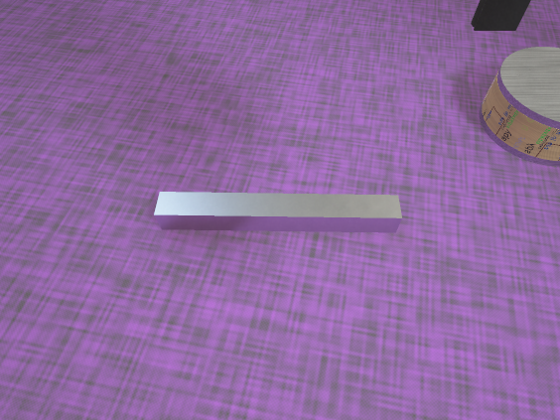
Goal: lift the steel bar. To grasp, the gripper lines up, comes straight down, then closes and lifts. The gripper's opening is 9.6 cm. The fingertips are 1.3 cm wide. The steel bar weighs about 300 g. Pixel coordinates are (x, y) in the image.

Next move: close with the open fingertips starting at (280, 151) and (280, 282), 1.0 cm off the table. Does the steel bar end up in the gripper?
Yes.
